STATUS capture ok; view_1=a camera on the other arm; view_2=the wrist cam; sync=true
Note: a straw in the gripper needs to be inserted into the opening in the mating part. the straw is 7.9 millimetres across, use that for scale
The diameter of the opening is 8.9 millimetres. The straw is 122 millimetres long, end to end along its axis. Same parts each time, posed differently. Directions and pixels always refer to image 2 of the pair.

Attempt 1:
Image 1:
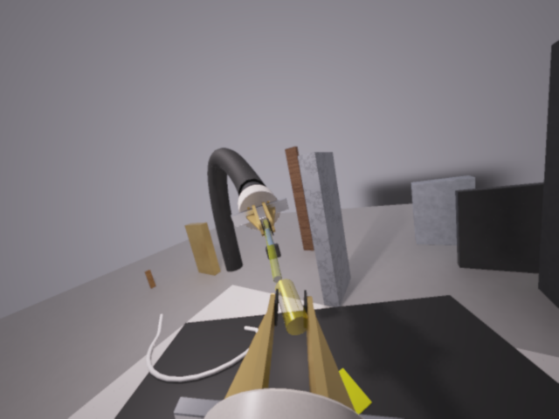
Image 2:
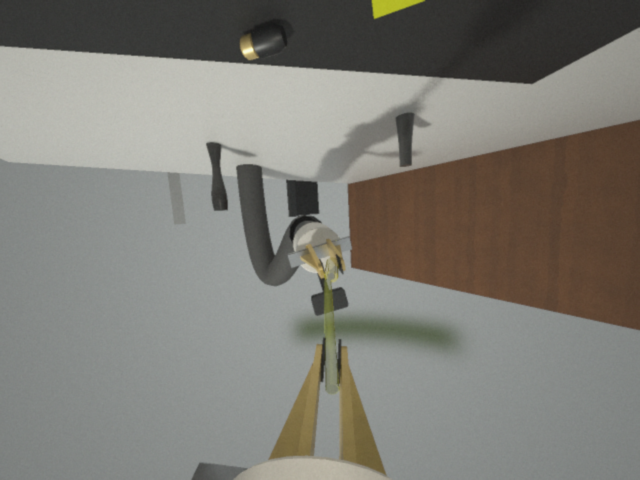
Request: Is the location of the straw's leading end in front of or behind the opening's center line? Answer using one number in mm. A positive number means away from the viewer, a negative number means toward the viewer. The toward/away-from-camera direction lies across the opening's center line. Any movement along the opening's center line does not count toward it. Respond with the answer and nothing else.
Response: 3.3
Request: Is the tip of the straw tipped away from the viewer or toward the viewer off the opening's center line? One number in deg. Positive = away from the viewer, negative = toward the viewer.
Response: 1
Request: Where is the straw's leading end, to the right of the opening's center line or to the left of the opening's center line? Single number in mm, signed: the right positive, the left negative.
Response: -3.1
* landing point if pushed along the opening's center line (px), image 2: (328, 278)

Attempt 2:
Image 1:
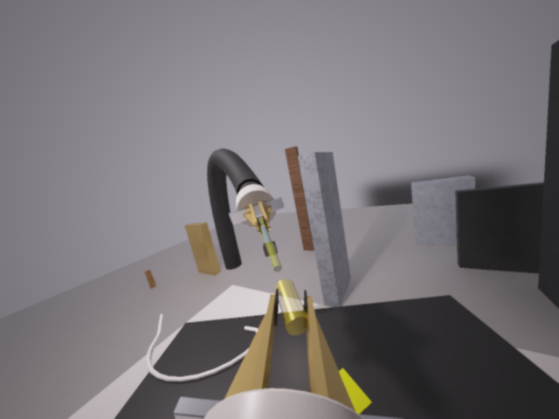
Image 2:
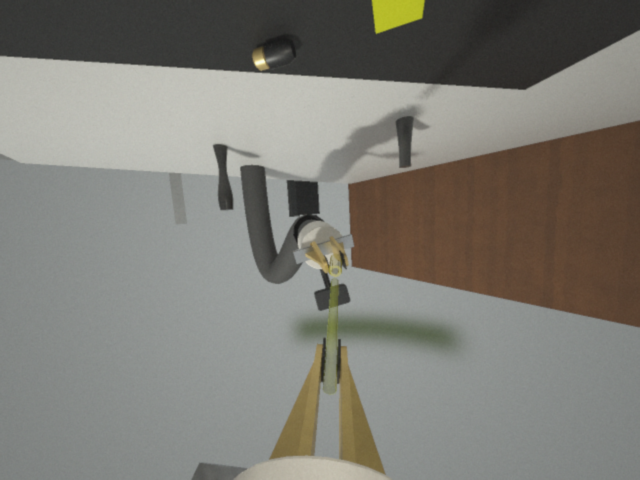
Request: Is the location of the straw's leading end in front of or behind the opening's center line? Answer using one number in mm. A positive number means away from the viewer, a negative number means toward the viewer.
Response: 0.0
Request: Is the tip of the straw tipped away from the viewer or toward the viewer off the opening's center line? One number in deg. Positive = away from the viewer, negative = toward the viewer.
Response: 0
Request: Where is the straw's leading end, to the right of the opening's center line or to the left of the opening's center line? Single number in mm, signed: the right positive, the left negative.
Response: 0.0
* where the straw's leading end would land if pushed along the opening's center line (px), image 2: (335, 271)

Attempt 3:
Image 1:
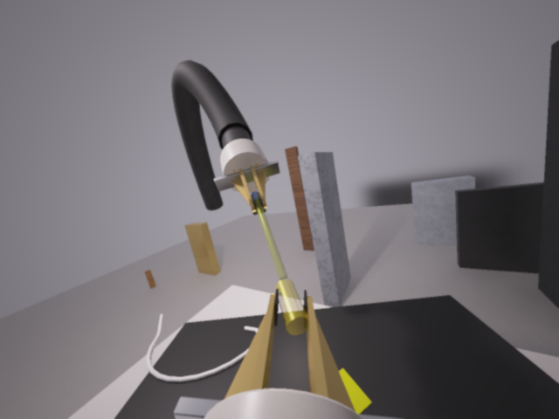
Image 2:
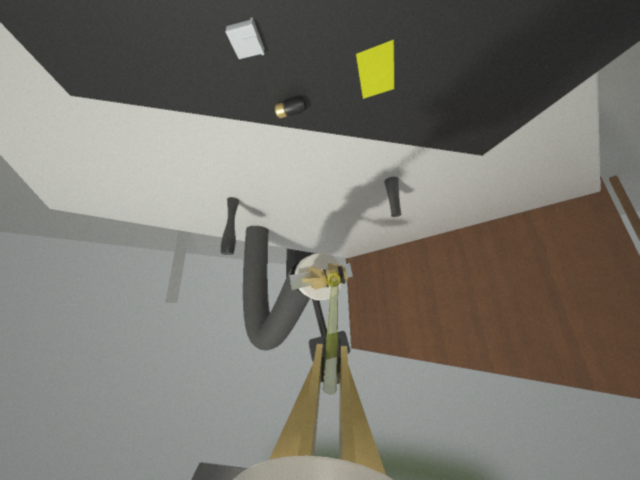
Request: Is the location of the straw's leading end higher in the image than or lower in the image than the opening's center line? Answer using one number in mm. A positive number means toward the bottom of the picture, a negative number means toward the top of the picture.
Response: 0.0
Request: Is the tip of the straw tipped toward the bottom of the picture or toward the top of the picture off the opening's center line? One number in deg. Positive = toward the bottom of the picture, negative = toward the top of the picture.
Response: -24
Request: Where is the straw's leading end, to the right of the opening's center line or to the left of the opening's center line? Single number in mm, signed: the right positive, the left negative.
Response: 1.7
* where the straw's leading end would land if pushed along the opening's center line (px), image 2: (334, 280)

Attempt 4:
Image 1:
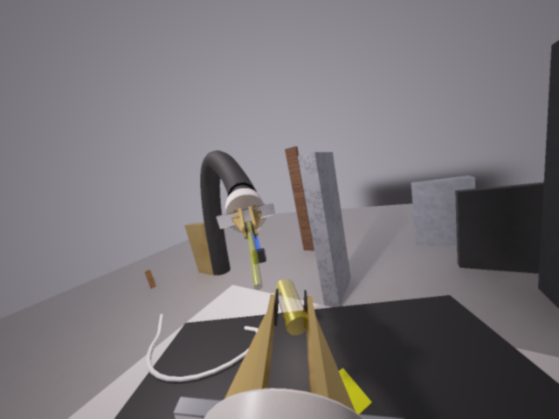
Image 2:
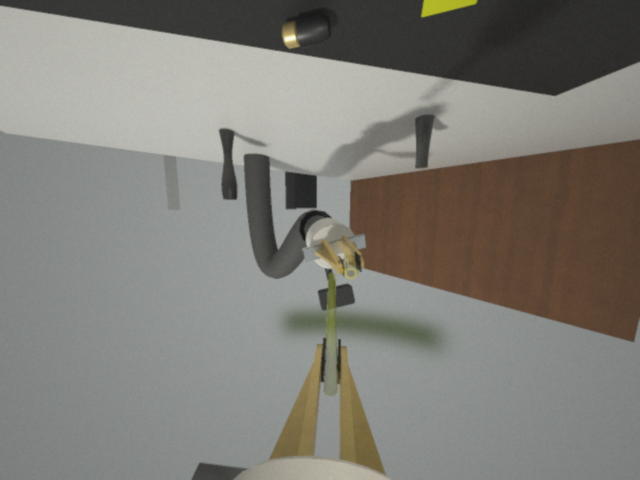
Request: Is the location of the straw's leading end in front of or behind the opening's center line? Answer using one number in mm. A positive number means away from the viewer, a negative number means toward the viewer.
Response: -4.0
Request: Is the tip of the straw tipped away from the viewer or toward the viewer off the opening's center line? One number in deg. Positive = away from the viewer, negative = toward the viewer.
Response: -3
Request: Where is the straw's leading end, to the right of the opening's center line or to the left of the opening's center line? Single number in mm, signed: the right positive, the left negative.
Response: -20.9
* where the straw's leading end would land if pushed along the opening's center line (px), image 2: (332, 270)

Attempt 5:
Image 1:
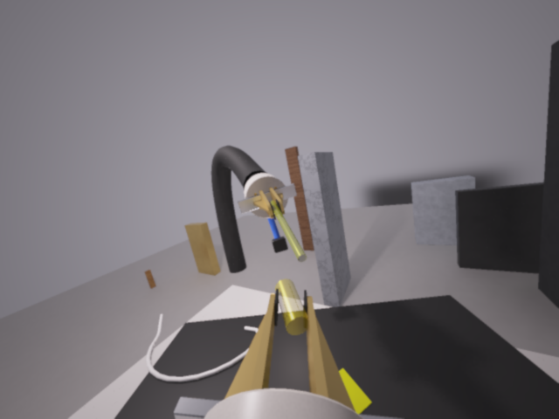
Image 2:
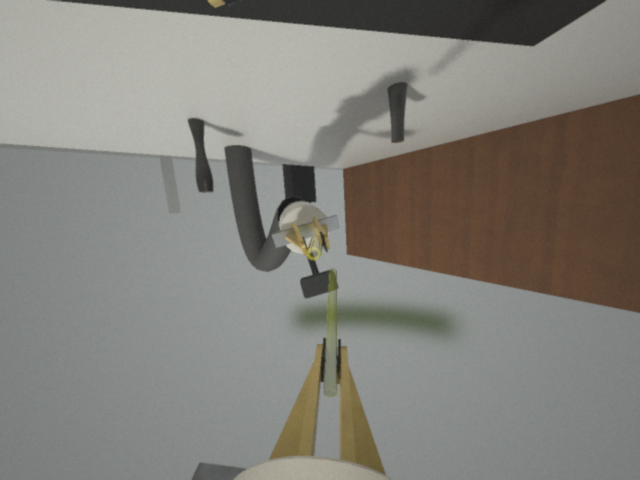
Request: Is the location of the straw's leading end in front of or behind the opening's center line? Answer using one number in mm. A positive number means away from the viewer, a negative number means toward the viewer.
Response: 15.4
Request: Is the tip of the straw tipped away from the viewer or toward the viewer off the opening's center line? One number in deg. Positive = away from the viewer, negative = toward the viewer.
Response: -4
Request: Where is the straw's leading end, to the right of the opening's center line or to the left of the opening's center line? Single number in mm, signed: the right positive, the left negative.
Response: 23.1
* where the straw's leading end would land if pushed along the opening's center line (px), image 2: (333, 269)
